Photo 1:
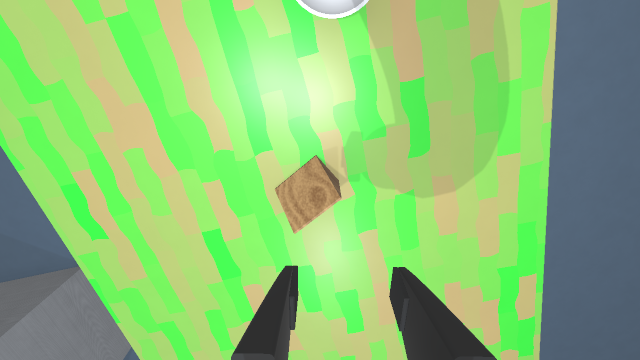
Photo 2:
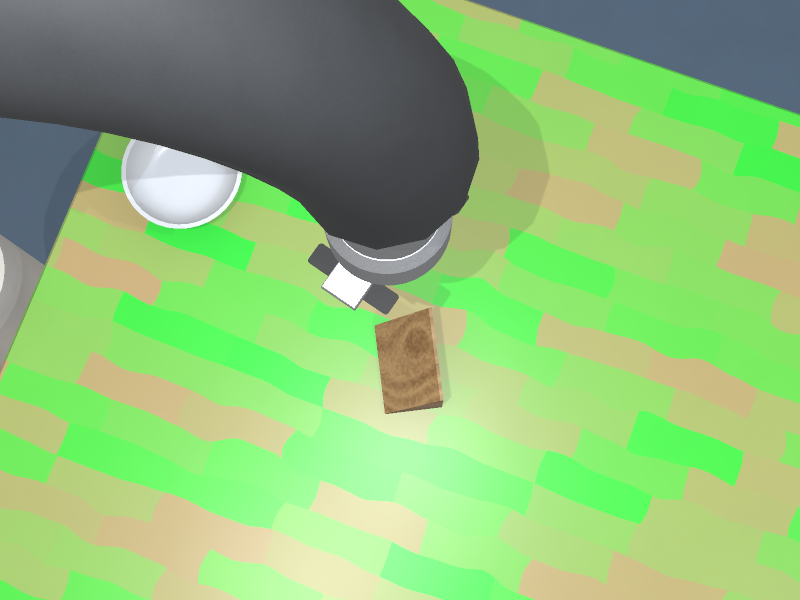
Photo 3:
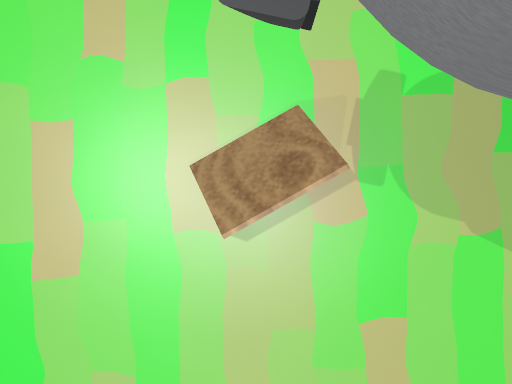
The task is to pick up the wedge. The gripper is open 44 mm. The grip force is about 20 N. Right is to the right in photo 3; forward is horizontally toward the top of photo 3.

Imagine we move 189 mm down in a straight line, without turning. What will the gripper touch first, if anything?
The wedge
